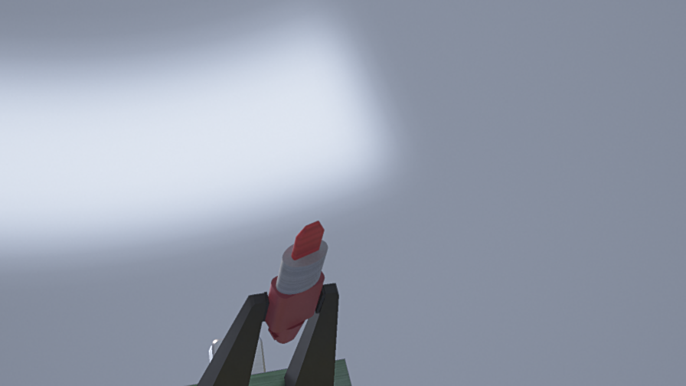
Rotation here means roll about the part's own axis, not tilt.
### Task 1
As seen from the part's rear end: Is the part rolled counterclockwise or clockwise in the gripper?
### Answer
clockwise
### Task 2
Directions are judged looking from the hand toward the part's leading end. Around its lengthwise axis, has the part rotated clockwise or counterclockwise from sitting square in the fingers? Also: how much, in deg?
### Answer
18° clockwise
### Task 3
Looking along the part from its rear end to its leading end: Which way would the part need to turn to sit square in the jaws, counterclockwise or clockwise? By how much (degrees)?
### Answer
18° counterclockwise
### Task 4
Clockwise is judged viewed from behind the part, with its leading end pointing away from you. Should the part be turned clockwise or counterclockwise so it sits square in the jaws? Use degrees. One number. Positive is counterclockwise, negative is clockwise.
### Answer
18
